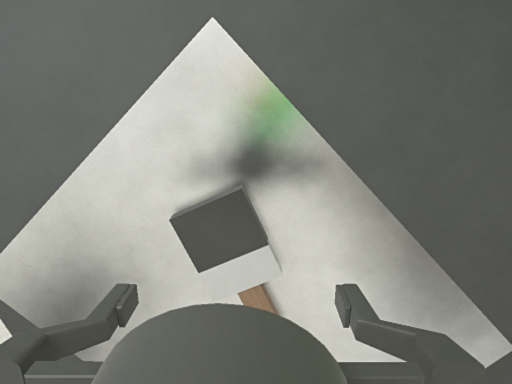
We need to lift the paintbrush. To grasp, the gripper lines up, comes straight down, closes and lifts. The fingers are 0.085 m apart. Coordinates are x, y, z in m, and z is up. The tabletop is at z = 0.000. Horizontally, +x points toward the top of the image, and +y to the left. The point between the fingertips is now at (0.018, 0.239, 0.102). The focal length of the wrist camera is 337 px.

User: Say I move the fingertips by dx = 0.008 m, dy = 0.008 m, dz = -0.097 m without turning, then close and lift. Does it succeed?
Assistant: No

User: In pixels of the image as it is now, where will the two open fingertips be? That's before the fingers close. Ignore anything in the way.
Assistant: (173, 204) and (294, 203)

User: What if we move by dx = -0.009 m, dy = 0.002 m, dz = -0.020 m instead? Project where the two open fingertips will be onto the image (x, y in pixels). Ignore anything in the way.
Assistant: (149, 287) and (320, 287)

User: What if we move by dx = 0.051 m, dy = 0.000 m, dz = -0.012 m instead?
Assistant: (136, 172) and (336, 171)

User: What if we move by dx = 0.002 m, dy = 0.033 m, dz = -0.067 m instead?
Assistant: (121, 229) and (257, 229)
